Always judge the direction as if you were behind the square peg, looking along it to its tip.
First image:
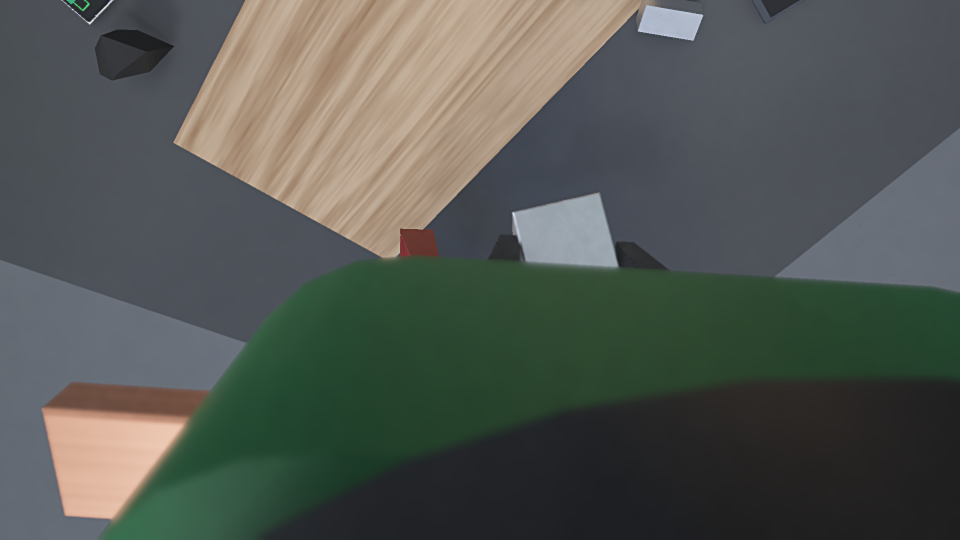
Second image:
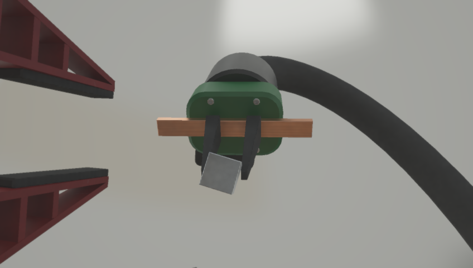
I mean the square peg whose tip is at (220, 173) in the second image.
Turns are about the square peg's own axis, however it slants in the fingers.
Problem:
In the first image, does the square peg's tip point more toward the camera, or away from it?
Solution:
Away
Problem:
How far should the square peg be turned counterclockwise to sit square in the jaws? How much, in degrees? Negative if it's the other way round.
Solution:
-16
